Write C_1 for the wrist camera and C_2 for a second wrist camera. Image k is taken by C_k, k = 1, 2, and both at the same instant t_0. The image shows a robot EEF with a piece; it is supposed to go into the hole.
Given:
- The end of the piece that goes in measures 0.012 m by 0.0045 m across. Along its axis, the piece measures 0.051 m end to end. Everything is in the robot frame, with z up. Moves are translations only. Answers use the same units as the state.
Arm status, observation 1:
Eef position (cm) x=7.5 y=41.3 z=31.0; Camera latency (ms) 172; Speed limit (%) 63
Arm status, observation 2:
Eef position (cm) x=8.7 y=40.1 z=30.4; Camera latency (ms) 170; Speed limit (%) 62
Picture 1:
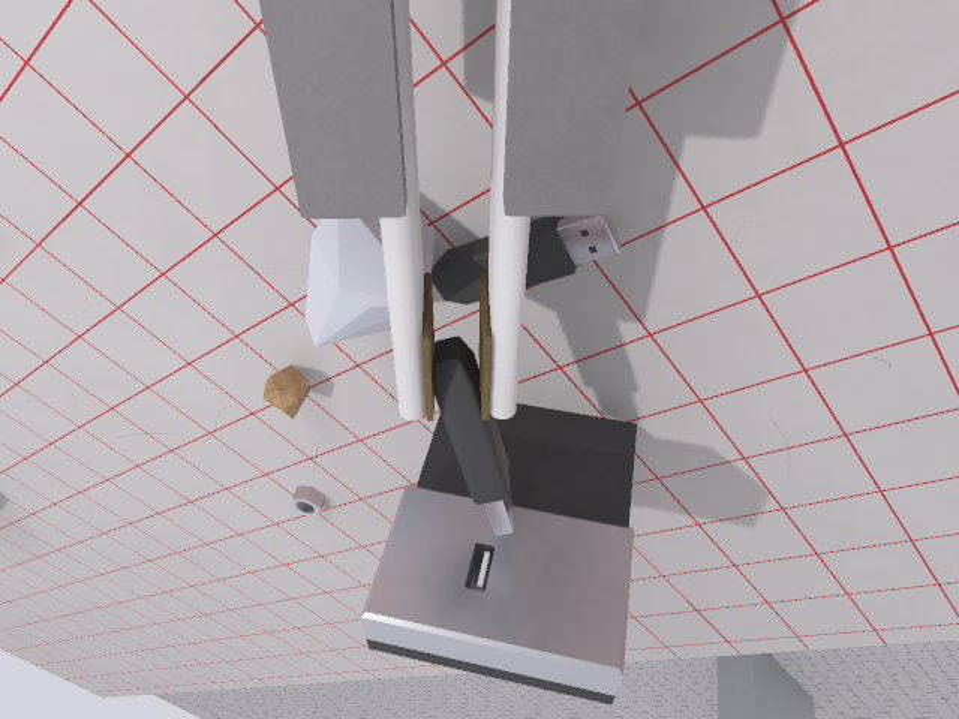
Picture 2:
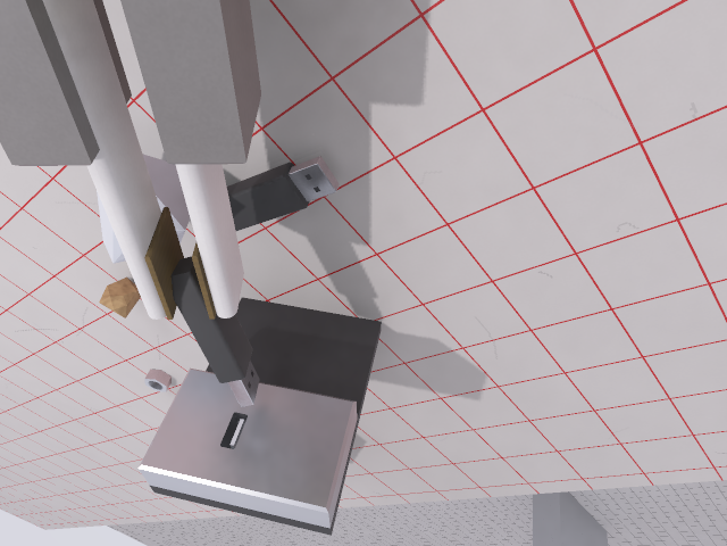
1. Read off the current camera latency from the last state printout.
170 ms
